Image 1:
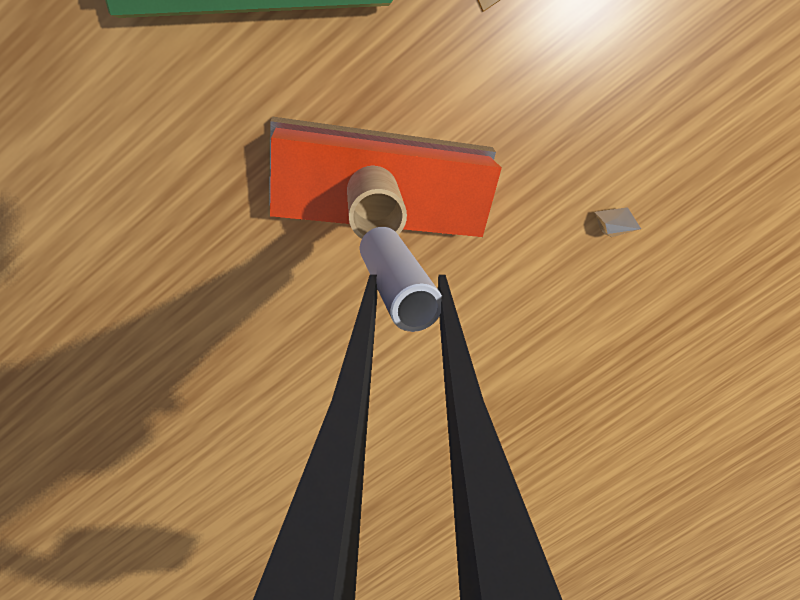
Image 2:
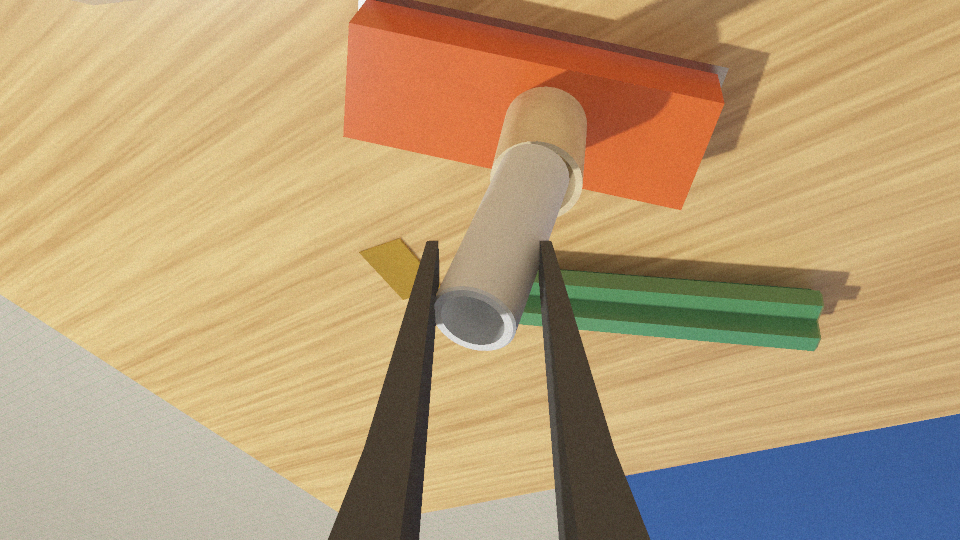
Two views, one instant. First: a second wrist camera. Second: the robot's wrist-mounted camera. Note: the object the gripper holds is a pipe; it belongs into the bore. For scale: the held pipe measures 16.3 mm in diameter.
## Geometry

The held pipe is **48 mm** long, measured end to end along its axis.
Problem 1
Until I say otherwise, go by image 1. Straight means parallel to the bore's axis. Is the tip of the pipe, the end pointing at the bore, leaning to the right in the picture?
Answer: No
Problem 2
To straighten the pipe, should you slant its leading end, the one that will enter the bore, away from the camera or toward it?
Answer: toward
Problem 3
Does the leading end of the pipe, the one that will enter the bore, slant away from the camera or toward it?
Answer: away
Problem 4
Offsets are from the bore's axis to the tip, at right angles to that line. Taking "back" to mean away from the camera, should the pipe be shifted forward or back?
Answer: forward
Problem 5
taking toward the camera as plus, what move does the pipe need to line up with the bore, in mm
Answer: +8.1 mm
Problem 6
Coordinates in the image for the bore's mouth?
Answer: (378, 217)
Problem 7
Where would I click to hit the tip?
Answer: (380, 247)
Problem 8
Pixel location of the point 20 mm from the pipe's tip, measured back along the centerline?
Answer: (393, 268)
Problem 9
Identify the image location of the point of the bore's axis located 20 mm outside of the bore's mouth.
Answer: (382, 238)
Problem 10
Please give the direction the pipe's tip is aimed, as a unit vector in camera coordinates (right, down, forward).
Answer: [-0.27, -0.46, 0.85]
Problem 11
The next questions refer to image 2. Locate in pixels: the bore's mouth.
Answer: (536, 182)
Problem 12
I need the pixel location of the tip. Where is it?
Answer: (534, 174)
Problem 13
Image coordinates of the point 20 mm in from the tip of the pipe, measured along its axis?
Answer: (511, 227)
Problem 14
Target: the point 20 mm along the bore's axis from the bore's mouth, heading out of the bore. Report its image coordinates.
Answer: (528, 229)
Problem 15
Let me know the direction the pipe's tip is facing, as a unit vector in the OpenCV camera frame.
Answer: [0.28, -0.64, 0.71]
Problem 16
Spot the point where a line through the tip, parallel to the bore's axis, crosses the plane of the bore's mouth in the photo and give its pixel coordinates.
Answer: (537, 153)
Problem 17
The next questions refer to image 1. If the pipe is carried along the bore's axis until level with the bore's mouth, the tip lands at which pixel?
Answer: (378, 236)
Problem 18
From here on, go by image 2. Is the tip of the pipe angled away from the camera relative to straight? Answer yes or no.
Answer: no
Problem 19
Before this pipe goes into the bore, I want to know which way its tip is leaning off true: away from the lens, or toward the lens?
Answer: Toward the lens
